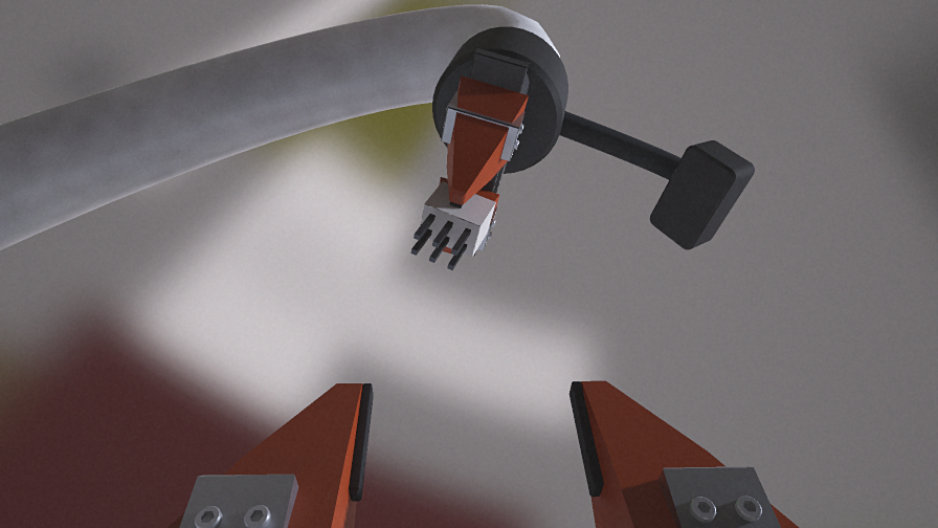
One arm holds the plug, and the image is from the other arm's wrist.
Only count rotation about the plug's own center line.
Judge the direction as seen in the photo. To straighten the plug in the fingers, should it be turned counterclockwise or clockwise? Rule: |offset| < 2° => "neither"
neither
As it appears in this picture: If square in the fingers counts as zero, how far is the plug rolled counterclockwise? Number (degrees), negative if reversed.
0
